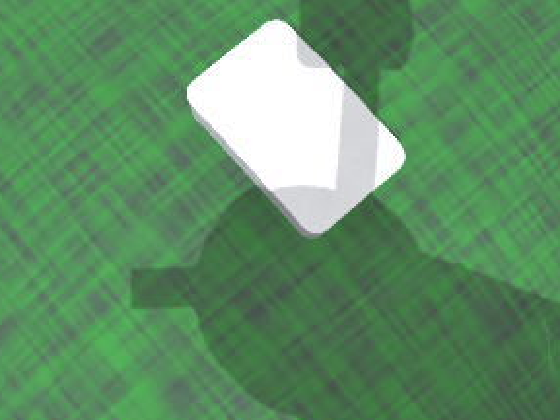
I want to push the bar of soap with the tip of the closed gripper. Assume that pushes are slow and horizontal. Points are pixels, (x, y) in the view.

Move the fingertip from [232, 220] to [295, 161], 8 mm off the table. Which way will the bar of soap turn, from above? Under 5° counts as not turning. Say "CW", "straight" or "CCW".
CCW
